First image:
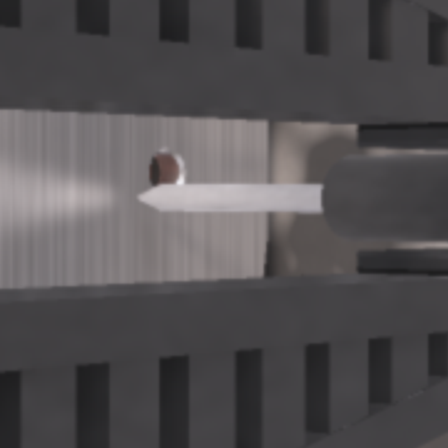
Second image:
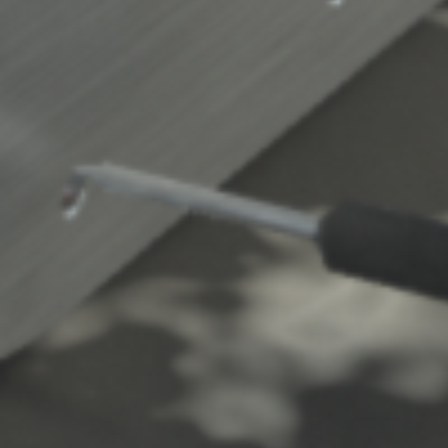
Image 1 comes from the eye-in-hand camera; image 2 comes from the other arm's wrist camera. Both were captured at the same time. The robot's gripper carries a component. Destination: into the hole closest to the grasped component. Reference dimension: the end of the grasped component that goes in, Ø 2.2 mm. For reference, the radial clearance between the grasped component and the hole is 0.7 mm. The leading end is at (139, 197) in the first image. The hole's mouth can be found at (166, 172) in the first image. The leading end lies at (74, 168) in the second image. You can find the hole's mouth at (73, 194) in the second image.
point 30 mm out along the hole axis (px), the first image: (432, 169)
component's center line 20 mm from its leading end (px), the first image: (296, 198)
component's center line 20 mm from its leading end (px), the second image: (273, 218)
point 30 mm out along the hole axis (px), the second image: (375, 297)
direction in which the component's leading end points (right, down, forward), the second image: [-0.78, -0.19, 0.59]
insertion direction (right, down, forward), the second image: [-0.79, -0.26, 0.55]
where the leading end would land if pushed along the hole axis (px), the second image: (61, 164)
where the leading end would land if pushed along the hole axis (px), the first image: (128, 197)
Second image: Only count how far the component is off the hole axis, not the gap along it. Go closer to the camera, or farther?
Farther.
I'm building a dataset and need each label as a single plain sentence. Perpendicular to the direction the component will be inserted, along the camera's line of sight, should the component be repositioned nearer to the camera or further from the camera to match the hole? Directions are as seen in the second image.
It should be repositioned further from the camera.
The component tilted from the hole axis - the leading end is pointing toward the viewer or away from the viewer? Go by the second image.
away
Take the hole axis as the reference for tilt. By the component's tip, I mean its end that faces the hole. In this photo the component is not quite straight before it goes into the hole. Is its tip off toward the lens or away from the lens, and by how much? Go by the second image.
Away from the lens, 2.8°
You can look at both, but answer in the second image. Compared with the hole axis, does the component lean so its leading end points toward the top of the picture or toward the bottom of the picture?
down
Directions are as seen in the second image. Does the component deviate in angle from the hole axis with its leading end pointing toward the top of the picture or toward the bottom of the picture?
down
